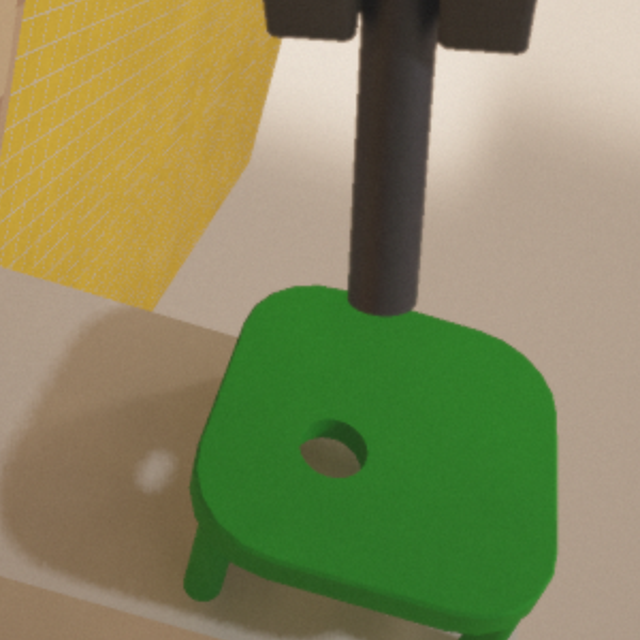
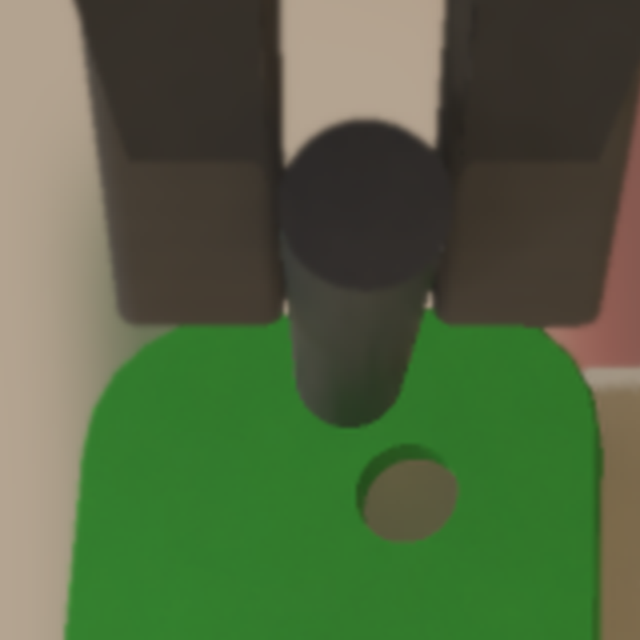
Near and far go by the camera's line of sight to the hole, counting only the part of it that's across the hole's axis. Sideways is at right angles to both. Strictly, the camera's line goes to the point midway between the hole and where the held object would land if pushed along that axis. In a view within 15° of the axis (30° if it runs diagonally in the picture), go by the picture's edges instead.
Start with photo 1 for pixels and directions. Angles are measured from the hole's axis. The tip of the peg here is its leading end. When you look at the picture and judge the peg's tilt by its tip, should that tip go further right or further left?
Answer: The tip should go further left.
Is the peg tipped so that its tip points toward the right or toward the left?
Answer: Its tip points toward the right.
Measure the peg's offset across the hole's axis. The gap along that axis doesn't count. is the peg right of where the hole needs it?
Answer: no
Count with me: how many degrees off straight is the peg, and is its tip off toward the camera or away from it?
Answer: 12 degrees, toward the camera.
